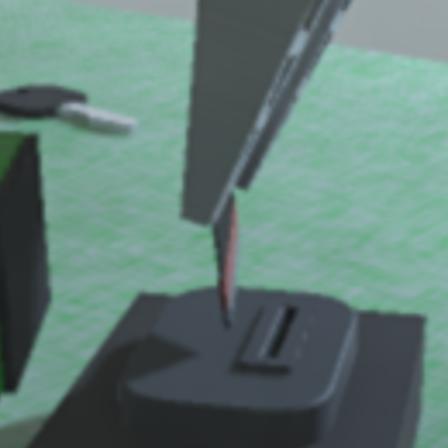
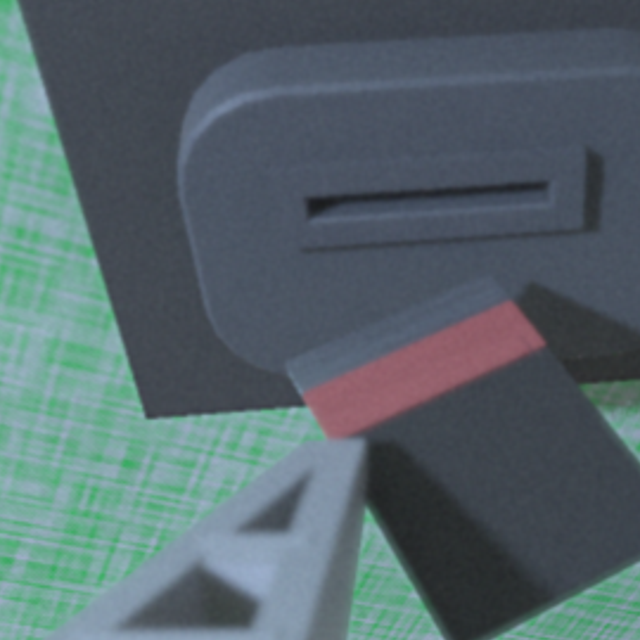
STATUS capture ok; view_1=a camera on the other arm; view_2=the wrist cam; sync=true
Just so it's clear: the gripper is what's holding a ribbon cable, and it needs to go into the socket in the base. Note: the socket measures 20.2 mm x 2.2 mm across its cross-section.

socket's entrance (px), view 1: (280, 330)
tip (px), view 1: (232, 286)
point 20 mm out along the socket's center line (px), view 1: (282, 207)
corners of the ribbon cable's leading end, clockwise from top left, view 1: (234, 246), (241, 246), (231, 329), (223, 329)
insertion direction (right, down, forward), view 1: [-0.02, 0.94, 0.34]
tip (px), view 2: (390, 321)
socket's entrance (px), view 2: (431, 202)
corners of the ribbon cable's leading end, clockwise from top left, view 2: (284, 362), (488, 273), (489, 282), (287, 371)
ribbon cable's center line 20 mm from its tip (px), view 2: (501, 481)
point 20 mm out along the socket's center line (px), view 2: (449, 367)
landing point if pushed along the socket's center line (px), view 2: (387, 283)
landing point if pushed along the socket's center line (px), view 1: (232, 316)

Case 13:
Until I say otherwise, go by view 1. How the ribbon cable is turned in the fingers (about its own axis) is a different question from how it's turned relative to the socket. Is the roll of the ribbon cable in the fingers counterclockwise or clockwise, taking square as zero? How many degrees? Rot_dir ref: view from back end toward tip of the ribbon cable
counterclockwise, 5 degrees

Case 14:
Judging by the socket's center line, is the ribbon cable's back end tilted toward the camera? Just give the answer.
yes

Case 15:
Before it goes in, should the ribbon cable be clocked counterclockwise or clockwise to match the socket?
clockwise

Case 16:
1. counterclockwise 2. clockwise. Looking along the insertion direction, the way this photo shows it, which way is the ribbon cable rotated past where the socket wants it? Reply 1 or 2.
1

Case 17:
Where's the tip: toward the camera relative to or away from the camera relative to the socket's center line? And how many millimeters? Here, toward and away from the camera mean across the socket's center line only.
away, 5.7 mm

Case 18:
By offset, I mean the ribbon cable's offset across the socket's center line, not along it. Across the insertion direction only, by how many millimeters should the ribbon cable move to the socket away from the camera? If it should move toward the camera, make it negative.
-5.7 mm

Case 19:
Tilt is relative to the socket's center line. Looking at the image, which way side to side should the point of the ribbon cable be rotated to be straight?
Left

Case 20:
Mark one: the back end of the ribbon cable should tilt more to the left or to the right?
right

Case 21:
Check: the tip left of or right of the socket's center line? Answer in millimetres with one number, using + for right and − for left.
-7.5
